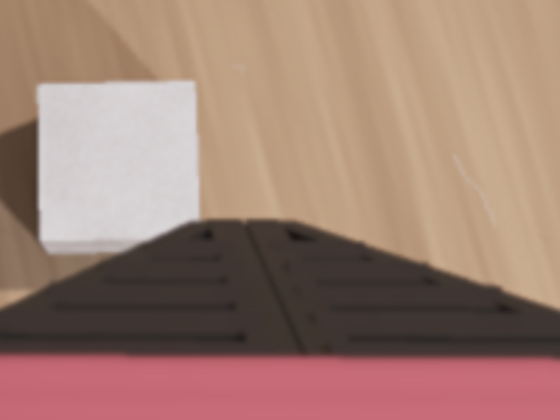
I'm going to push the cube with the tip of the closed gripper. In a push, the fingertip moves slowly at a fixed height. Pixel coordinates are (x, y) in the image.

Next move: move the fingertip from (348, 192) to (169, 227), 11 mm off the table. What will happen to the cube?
It slides, and turns clockwise by about 40° (seen from above).
